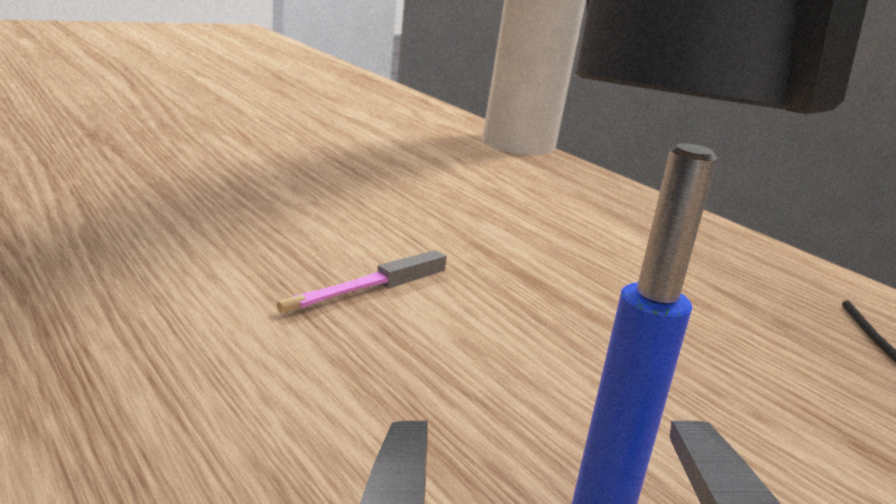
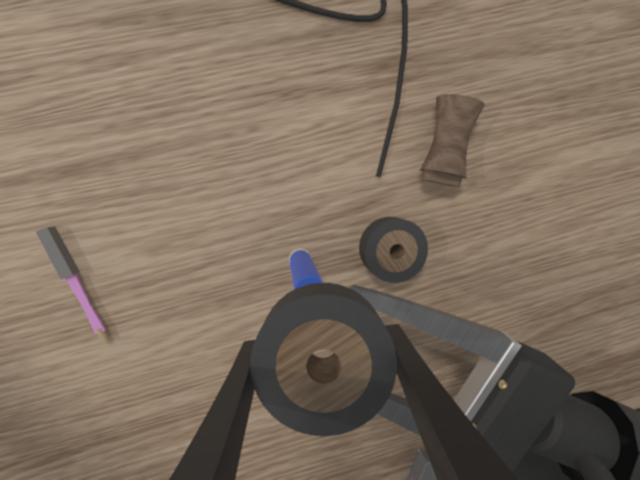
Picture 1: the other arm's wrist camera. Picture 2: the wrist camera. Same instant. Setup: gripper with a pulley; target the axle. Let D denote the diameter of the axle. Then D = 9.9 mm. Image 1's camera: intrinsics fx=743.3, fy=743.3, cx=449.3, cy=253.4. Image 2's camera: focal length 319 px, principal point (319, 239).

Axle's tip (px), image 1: (694, 148)
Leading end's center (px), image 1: (691, 94)
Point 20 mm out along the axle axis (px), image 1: (719, 52)
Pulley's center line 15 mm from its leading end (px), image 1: (708, 17)
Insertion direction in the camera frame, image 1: [-0.11, 0.91, 0.41]
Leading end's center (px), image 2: (322, 343)
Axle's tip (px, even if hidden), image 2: (318, 318)
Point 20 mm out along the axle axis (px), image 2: (325, 342)
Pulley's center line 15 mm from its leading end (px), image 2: (323, 360)
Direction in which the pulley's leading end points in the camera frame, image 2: [0.00, -0.07, 1.00]
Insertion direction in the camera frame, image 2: [-0.13, -0.16, 0.98]
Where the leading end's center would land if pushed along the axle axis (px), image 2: (319, 329)
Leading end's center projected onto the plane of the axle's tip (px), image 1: (677, 149)

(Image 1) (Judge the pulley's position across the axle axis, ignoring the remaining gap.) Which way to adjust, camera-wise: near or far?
Far.

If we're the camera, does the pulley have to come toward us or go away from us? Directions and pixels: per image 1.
away from us

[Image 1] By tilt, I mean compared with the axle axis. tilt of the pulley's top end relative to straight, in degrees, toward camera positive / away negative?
-9°

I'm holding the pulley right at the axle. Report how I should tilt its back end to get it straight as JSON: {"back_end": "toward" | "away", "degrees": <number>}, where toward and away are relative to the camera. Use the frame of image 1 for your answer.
{"back_end": "toward", "degrees": 9}

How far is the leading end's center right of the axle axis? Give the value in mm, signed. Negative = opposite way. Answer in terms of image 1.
-3

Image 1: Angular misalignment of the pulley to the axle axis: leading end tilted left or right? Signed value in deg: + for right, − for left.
1

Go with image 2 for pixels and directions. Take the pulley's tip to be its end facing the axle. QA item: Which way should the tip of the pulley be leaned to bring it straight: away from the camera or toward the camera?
The tip should be leaned 7° toward the camera.

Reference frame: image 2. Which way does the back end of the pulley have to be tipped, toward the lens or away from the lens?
Away from the lens
